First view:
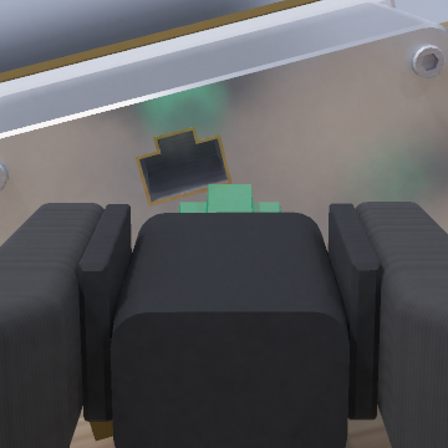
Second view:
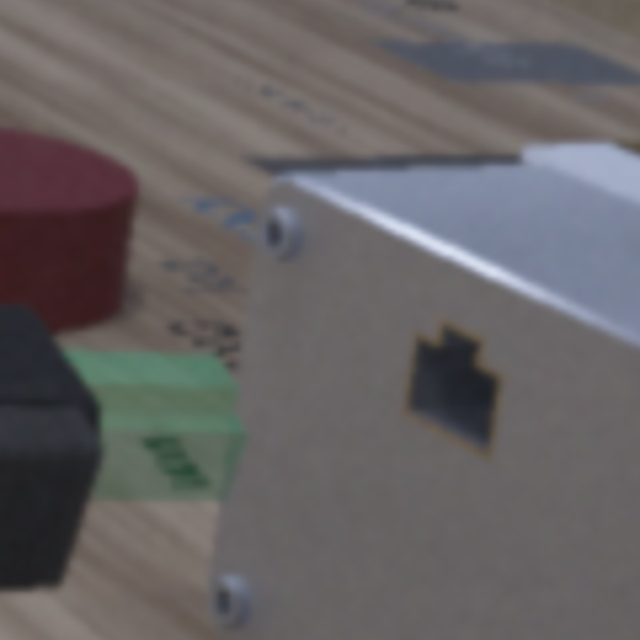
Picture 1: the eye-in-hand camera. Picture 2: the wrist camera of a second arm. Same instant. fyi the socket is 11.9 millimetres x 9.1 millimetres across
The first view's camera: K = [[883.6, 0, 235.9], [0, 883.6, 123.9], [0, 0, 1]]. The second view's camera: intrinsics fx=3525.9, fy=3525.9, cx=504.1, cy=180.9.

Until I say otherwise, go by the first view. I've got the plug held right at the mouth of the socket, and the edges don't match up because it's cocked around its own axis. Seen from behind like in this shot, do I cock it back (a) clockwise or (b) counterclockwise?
b
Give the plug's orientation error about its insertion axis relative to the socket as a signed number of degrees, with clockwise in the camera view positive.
14°
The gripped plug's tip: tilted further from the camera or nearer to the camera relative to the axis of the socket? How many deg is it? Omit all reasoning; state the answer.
4 degrees further
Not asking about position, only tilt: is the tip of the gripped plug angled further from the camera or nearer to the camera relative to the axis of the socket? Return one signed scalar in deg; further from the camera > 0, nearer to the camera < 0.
4
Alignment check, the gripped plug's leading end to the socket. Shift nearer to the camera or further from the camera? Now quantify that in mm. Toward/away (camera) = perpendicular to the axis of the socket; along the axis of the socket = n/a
0.1 mm further
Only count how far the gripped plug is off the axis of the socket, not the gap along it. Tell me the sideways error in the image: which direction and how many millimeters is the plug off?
Right, 3.6 mm
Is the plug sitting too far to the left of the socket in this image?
No
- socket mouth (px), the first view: (184, 170)
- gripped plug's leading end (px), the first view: (229, 228)
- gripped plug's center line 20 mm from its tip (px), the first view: (230, 294)
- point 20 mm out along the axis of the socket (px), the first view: (195, 215)
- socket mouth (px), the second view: (452, 394)
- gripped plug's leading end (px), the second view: (210, 429)
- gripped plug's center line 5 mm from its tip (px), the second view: (156, 427)
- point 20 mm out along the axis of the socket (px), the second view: (266, 411)
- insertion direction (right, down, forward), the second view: [0.78, -0.03, 0.63]
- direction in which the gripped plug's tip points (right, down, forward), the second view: [0.83, 0.06, 0.56]
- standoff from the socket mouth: 28.0 mm
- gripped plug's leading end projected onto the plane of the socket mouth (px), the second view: (477, 404)
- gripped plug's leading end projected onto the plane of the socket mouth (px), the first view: (206, 162)
